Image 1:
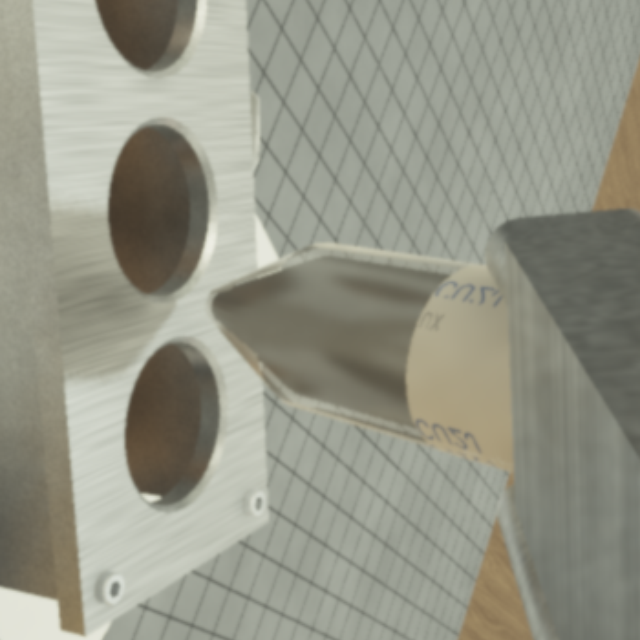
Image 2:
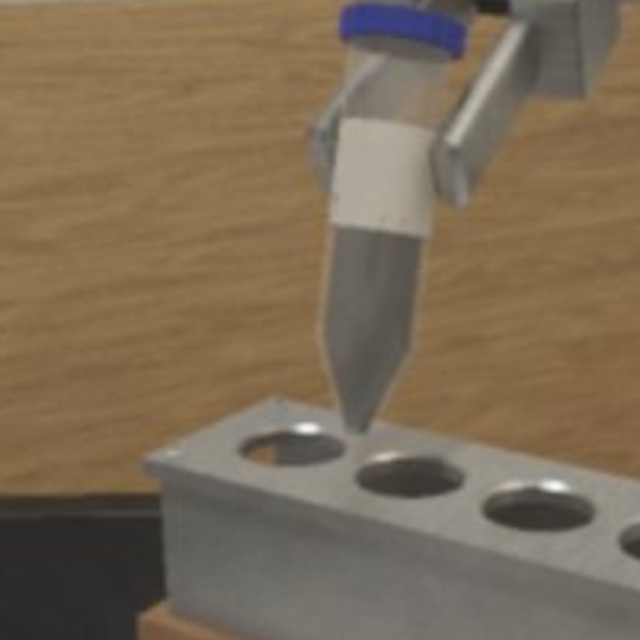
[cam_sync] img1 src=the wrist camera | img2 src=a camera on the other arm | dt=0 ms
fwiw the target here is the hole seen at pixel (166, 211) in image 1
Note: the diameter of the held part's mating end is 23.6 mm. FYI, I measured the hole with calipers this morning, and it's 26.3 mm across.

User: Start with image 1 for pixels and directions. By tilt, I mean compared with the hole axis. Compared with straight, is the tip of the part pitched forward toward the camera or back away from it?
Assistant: The tip is pitched back away from the camera.
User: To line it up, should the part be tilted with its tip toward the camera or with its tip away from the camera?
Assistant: Tilt it 15.9° with its tip toward the camera.
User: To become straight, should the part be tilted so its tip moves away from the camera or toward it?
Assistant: It should be tilted so its tip moves toward the camera.
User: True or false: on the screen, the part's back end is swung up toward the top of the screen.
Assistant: False
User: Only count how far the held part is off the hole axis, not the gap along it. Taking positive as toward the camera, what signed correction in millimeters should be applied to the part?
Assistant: +3.7 mm
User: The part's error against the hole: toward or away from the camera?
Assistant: Away
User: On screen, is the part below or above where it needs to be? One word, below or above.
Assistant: below
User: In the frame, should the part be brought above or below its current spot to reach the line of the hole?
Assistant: Above
